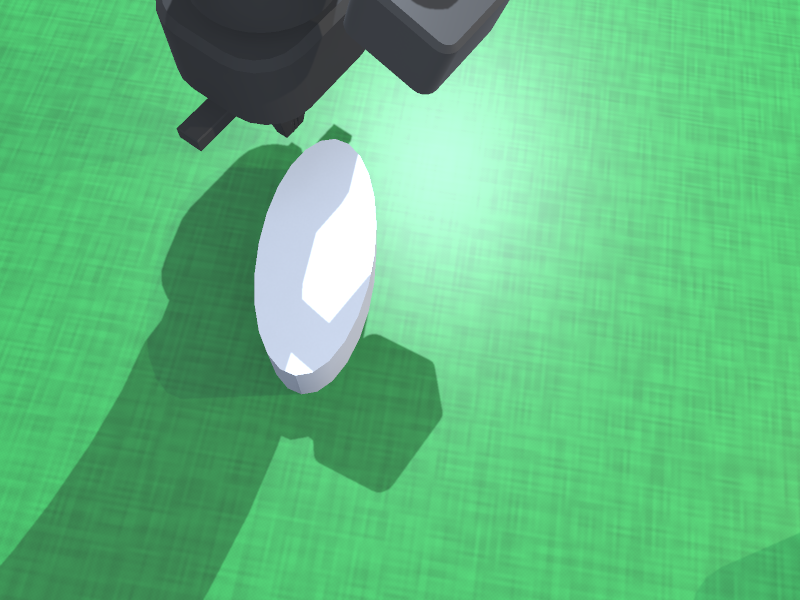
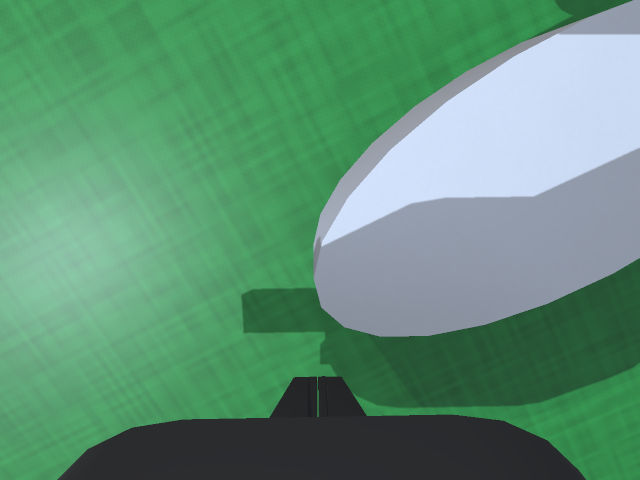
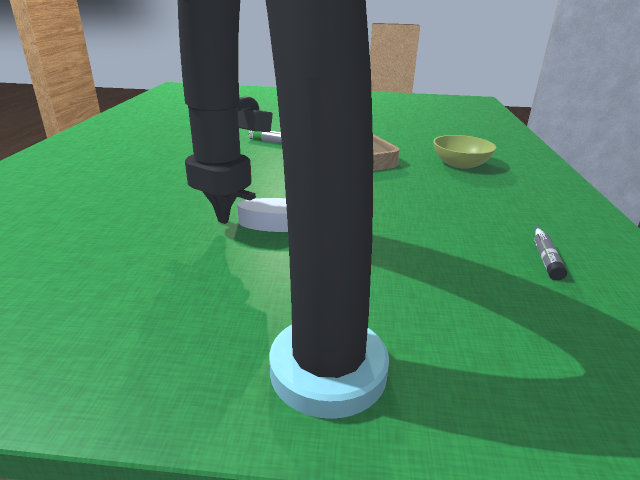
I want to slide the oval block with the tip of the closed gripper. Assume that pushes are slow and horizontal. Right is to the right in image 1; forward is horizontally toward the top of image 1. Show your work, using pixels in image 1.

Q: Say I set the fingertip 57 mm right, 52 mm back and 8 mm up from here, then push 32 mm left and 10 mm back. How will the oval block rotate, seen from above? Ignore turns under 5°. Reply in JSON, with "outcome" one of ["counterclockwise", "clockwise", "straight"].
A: Center of mass: [318, 263]
Path: [426, 227] to [342, 249]
The line of the push goes through the center of mass.
That leaves almost no lever to turn it.
Answer: {"outcome": "straight"}
